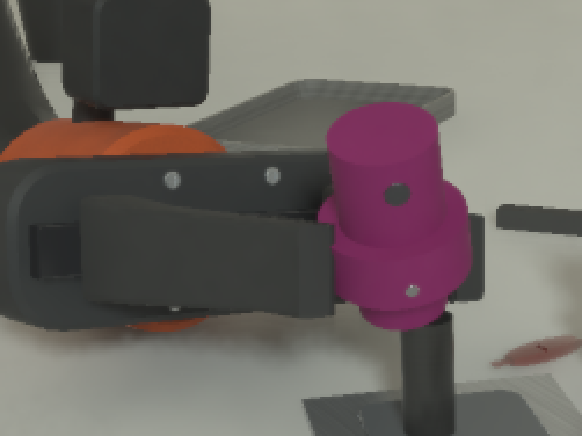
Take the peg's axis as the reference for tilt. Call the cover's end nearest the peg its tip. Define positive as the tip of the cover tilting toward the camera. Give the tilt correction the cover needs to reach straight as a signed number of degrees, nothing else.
20

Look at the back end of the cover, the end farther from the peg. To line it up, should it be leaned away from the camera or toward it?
Away

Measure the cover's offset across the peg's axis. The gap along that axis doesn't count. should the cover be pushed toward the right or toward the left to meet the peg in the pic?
toward the right

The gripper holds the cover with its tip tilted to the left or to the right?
The tip is tilted to the right.

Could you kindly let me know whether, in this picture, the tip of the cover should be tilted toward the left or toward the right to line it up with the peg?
The tip should be tilted toward the left.

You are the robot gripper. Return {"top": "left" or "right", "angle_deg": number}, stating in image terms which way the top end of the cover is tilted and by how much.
{"top": "left", "angle_deg": 4}
